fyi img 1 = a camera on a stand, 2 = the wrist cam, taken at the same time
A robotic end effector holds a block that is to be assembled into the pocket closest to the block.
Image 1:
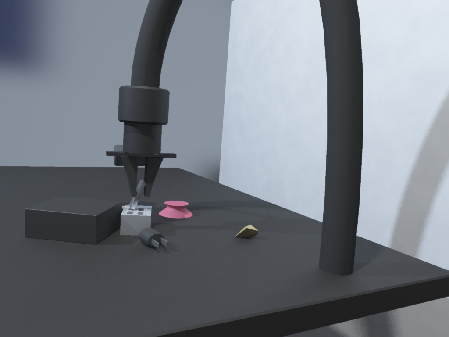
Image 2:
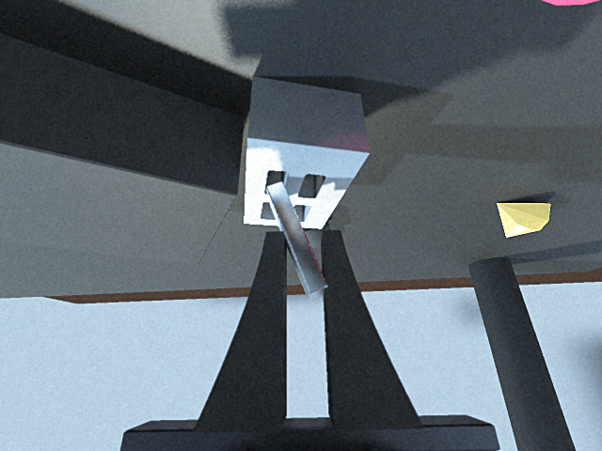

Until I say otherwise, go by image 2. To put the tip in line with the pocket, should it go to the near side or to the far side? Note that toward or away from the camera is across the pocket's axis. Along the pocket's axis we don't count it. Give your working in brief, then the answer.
Image 2: tip at (276, 194), pocket at (276, 183)
Image 1: tip at (131, 207), pocket at (131, 208)
Let g be the gap along the axis, d the offset away from image 2's camera, and s the offset to the right in image 2
s ≈ 0.1 mm
In image 2 it looks 4.1 mm out along the axis: 0.83 g + 0.56 d = 4.1
In image 1 it looks 1.9 mm out along the axis: 0.97 g - 0.23 d + 0.01 s = 1.9
Solving: g = 2.7 mm, d = 3.3 mm
=> Near side
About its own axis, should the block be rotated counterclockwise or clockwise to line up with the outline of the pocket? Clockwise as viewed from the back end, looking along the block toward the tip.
Clockwise
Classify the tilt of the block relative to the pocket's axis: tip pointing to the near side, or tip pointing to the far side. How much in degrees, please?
0°
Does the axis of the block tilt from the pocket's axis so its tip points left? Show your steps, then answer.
Tip at (276, 194)
30 mm back along its center line: (303, 259)
If it were straight, that would be at (274, 264)
The difference has a component of 29.2 px right
At about 2.73 px/mm, that's 29.2 / 2.73 = 10.7 mm
Its back end leans asin(10.7 / 30) = 21° that way, so its tip points left
=> Yes
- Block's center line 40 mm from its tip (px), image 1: (142, 183)
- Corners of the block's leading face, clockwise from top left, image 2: (265, 186), (282, 180), (285, 200), (270, 205)
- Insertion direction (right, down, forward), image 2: [-0.02, -0.90, 0.43]
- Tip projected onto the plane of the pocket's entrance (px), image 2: (276, 188)
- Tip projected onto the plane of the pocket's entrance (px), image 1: (131, 209)
